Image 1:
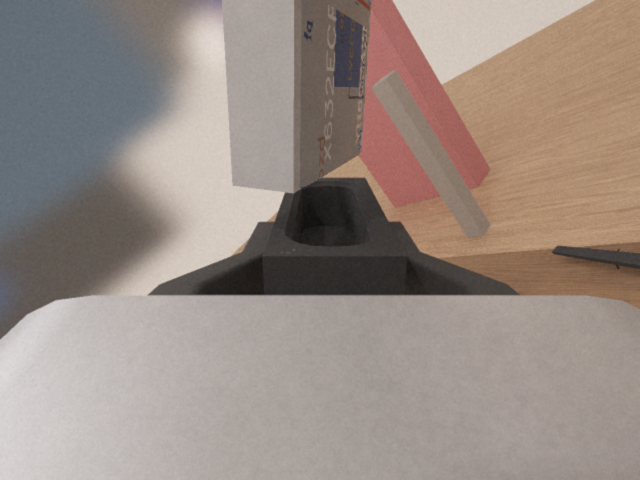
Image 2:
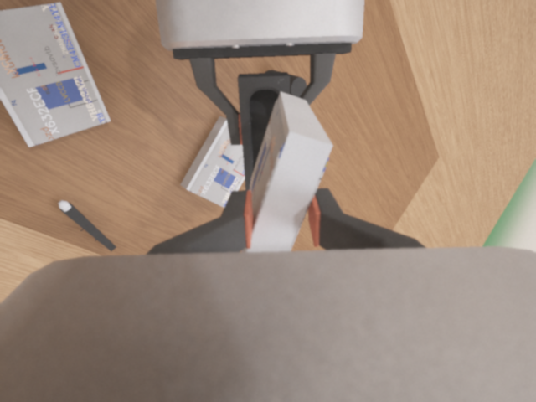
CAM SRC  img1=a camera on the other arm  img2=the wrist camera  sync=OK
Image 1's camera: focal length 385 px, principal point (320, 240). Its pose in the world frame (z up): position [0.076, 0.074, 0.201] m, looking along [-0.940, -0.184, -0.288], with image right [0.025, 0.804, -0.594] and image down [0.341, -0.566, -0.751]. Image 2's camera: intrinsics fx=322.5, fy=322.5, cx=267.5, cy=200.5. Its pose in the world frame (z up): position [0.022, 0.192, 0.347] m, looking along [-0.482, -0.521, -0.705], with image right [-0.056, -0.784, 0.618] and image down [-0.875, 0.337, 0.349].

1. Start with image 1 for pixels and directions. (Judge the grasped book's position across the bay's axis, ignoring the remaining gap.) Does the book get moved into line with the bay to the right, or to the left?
right
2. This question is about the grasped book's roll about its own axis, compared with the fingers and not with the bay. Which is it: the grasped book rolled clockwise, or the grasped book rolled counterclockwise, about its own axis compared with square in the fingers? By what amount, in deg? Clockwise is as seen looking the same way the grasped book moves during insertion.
Clockwise, 19°
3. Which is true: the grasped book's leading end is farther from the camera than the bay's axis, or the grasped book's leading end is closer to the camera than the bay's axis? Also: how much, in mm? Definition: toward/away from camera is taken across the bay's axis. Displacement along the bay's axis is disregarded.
Closer, 1 mm
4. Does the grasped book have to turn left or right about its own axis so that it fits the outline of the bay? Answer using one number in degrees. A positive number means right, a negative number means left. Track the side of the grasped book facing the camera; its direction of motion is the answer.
+20
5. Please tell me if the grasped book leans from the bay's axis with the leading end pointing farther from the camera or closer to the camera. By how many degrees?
Farther, 1°
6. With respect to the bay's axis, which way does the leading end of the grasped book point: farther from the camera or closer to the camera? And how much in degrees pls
Farther, 1°
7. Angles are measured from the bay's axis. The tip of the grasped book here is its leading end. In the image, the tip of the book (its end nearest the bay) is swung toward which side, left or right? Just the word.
left
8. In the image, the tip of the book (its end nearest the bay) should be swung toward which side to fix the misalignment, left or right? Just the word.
right
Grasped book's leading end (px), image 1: (311, 165)
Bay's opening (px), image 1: (328, 204)
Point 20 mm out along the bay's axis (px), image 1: (329, 144)
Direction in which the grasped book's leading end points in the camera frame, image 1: [-0.03, 0.93, 0.37]
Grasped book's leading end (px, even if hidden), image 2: (275, 147)
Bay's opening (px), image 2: (266, 143)
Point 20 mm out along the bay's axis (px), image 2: (267, 152)
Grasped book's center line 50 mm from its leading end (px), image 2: (277, 175)
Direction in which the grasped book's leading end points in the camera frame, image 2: [0.00, -0.45, 0.89]
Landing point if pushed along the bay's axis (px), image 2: (274, 141)
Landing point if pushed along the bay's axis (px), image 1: (311, 205)
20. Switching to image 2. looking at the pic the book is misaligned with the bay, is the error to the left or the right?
to the right
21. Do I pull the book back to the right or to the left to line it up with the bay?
left
